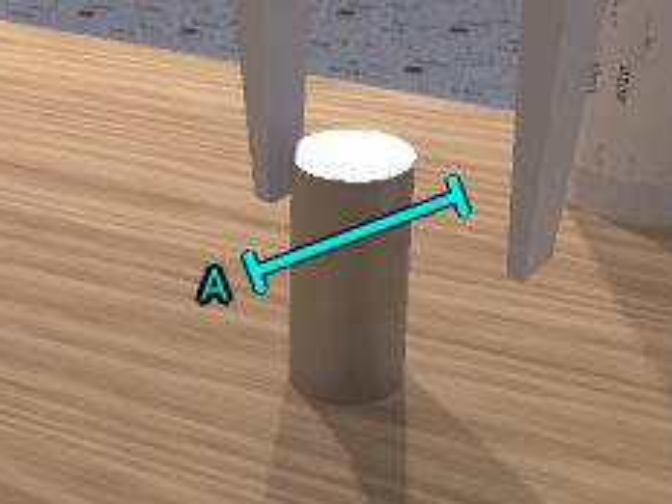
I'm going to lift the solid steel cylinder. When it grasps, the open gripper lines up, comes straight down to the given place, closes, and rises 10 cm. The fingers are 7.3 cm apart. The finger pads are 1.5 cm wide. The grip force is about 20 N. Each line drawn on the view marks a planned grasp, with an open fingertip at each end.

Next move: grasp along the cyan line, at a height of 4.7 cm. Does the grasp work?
Yes
